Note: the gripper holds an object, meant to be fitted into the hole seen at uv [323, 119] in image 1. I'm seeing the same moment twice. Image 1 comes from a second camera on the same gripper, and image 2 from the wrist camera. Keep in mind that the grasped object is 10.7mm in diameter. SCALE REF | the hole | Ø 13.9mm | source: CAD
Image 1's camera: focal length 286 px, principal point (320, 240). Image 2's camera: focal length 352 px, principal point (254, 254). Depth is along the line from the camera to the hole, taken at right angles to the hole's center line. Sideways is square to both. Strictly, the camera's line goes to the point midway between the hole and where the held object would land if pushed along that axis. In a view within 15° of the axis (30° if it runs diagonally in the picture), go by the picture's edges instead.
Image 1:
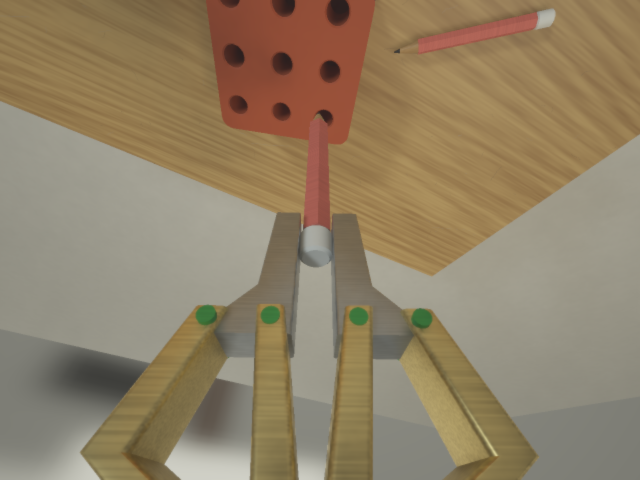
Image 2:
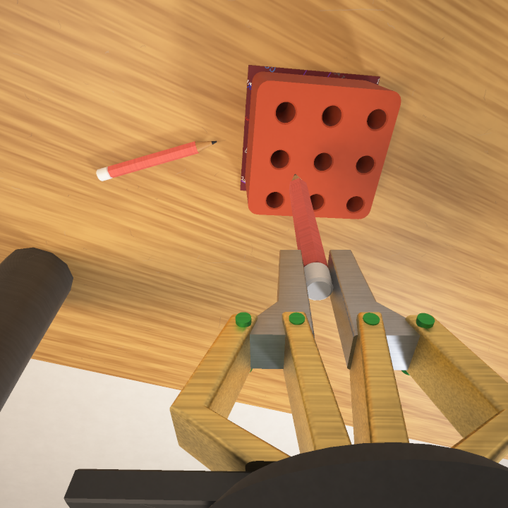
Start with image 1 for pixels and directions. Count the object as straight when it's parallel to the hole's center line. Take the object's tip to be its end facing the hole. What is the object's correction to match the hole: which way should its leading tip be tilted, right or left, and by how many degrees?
Right, 5 degrees
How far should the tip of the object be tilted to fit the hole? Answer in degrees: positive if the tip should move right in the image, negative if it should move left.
+5°
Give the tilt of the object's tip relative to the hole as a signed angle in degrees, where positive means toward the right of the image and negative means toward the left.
-5°
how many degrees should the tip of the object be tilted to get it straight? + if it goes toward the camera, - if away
+2°
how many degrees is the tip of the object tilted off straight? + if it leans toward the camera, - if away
-2°
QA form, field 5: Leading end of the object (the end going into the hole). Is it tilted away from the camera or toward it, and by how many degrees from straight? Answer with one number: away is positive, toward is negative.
2°
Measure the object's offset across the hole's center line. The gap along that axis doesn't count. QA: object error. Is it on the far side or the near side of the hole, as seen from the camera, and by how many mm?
Near side, 26.3 mm
